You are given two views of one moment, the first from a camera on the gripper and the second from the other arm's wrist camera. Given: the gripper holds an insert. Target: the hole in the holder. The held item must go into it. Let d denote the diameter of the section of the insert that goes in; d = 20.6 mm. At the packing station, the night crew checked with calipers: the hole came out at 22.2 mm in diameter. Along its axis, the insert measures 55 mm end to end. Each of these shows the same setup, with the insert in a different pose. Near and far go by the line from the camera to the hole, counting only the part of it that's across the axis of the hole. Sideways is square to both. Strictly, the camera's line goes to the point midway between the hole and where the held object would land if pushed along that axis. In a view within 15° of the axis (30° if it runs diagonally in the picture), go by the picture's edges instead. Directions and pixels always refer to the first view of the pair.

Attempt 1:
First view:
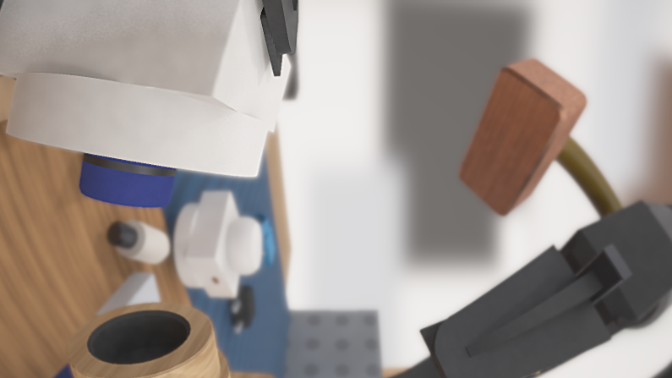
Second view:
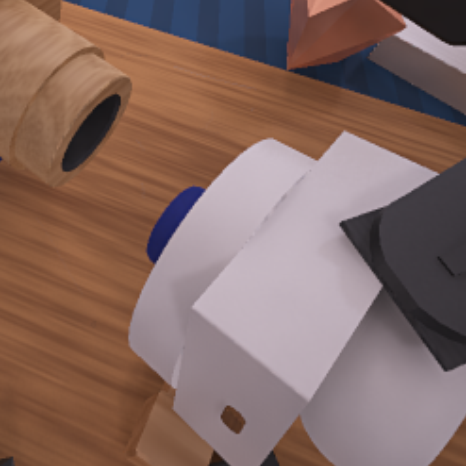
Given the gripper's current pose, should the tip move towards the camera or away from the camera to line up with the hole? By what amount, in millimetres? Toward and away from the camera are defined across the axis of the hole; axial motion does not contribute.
6 mm towards
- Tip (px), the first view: [124, 196]

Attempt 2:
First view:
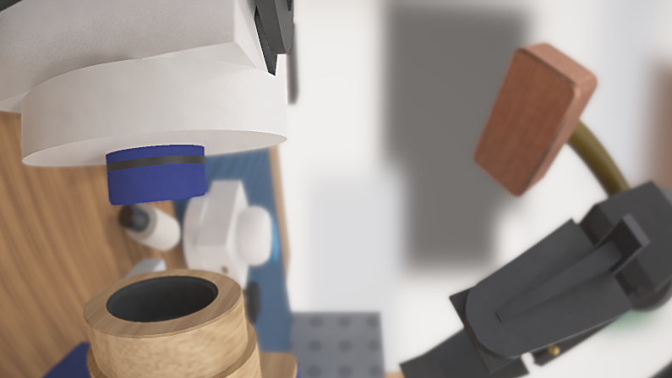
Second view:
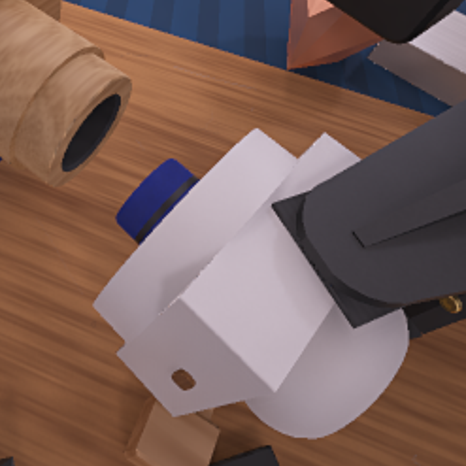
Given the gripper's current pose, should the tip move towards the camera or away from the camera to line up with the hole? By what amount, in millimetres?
4 mm towards
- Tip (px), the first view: [158, 200]

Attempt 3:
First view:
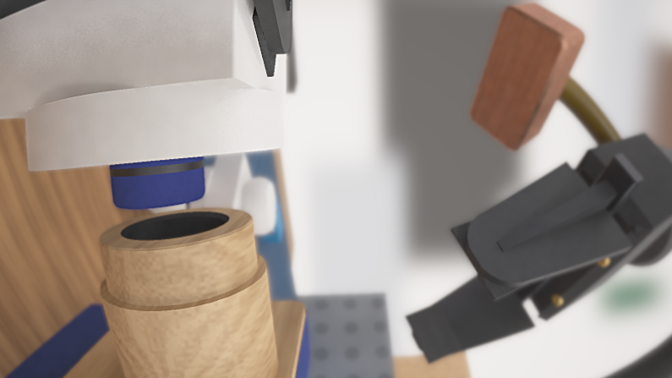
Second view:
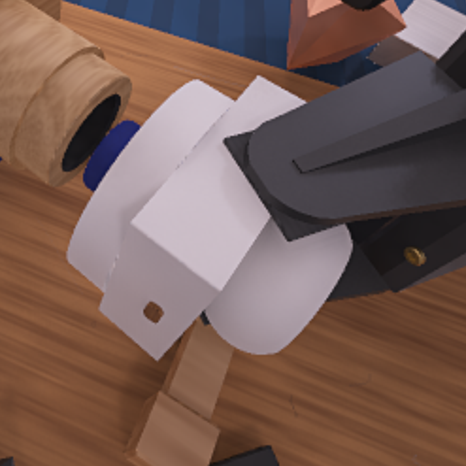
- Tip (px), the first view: [159, 200]
